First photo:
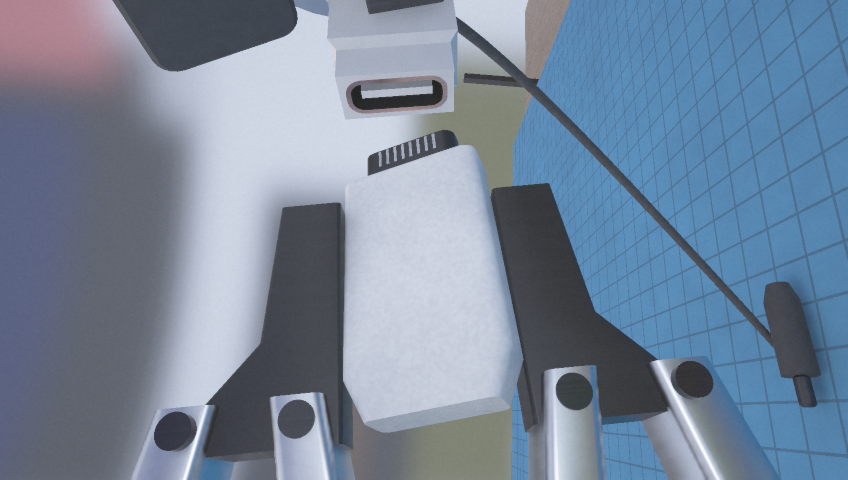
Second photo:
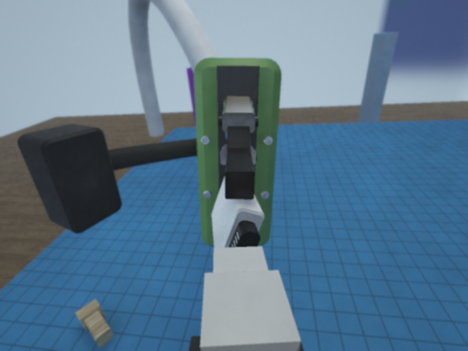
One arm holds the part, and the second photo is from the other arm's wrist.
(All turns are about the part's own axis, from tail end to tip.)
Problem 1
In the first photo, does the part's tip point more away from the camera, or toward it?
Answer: Away
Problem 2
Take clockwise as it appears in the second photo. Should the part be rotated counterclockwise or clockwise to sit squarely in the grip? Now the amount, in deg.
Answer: Counterclockwise, 19 degrees
